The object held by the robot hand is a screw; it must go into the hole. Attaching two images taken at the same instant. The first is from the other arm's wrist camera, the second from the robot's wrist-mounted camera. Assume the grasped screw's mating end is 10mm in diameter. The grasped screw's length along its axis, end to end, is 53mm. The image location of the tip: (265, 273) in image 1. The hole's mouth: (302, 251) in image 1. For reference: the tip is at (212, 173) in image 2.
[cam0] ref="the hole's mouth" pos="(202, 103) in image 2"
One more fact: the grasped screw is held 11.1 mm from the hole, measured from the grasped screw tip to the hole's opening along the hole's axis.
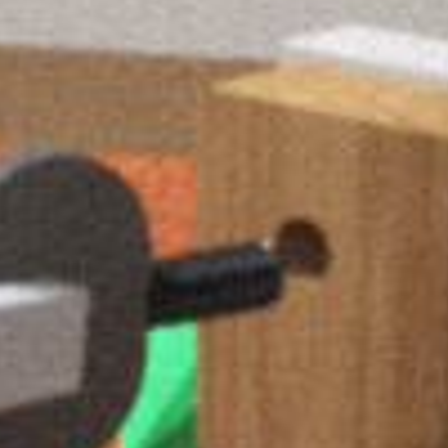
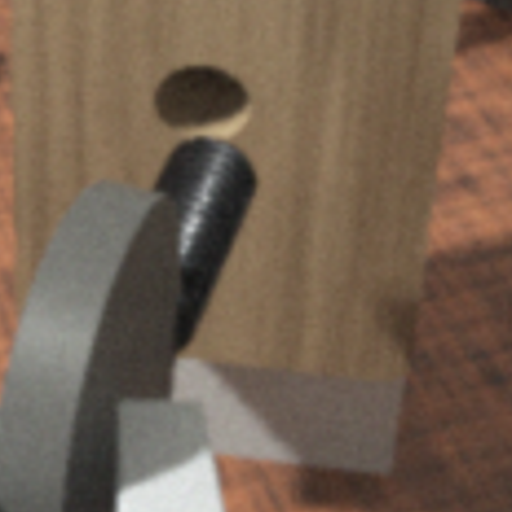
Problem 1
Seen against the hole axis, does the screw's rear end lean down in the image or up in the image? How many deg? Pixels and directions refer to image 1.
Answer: up, 8°
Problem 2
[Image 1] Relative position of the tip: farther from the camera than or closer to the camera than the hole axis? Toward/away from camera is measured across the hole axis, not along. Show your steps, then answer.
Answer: Image 1: tip at (265, 273), hole at (302, 251)
Image 2: tip at (212, 173), hole at (202, 103)
Let g be the gap along the axis, d the offset away from image 1's camera, and s the offset downward in image 1
s ≈ 1.1 mm
In image 1 it looks 6.1 mm out along the axis: 0.67 g + 0.75 d = 6.1
In image 2 it looks 2.0 mm across the axis (right is positive): -0.84 d + 0.54 s = 2.0
Solving: g = 11.0 mm, d = -1.7 mm
So: closer
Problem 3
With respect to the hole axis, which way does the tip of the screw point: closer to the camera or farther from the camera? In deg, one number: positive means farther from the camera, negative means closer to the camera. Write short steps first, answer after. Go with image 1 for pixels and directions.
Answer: Tip at (265, 273)
20 mm back along its center line: (151, 295)
If it were straight, that would be at (170, 310)
The difference has a component of 15.0 px farther from the camera
At about 5.08 px/mm, that's 15.0 / 5.08 = 3.0 mm
Its rear end leans asin(3.0 / 20) = 9° that way, so its tip points closer to the camera
So: -9
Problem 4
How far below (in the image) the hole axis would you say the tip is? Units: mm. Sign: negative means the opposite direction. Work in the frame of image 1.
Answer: +1.1
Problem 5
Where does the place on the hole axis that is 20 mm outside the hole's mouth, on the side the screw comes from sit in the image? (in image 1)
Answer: (213, 285)
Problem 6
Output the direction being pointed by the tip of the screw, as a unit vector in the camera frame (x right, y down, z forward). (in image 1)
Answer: [0.78, -0.19, 0.59]
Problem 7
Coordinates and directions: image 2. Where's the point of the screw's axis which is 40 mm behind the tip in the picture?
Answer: (81, 450)
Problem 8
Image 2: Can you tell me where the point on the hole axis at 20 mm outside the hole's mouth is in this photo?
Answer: (185, 229)
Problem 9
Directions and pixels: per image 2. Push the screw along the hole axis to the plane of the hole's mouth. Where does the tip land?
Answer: (221, 106)
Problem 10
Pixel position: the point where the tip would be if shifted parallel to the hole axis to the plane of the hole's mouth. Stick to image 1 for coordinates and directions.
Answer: (313, 254)
